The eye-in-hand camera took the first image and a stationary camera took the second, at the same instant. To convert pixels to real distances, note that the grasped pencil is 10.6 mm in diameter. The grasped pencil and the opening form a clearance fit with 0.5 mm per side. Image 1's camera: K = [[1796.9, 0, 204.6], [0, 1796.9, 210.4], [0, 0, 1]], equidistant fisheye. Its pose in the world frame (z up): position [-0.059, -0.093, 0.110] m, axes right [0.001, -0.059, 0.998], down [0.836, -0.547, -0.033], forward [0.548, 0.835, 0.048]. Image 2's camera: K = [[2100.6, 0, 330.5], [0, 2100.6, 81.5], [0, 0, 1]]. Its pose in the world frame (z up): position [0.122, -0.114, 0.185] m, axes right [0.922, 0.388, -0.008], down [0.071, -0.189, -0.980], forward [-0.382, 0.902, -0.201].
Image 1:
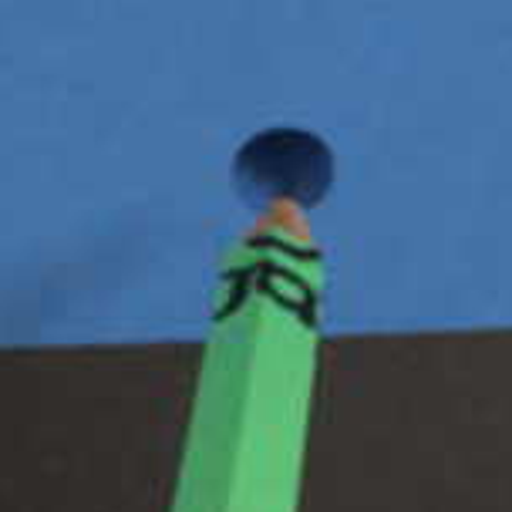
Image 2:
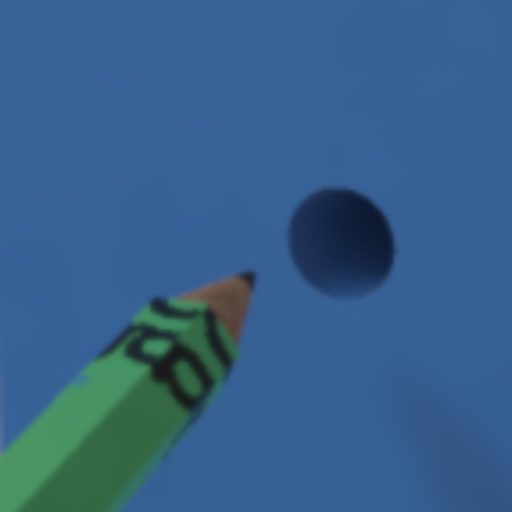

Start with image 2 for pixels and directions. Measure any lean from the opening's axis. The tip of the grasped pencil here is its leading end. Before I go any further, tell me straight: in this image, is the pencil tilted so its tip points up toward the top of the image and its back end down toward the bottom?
Yes

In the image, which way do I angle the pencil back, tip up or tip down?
Tip down

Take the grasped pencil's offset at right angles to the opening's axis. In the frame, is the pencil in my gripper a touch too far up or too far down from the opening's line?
down

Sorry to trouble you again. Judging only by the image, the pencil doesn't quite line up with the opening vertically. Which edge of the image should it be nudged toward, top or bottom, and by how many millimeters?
Top, 0.7 mm

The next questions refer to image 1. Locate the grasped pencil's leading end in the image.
[288, 192]

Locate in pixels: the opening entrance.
[282, 172]

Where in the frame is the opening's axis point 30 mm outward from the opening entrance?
[312, 339]

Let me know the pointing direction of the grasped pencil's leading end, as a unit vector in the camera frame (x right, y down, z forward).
[0.13, -0.55, 0.83]

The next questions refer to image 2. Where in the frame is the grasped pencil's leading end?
[251, 275]

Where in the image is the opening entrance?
[340, 243]

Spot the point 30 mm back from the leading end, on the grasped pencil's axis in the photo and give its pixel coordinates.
[105, 436]

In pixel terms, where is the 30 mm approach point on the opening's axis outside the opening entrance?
[207, 333]

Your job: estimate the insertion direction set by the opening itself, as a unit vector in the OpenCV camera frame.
[0.39, -0.19, 0.90]

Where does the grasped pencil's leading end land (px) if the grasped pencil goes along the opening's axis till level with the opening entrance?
[298, 245]

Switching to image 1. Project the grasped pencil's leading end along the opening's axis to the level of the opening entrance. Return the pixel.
[277, 136]

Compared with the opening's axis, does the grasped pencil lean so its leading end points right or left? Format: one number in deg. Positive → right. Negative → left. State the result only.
+11
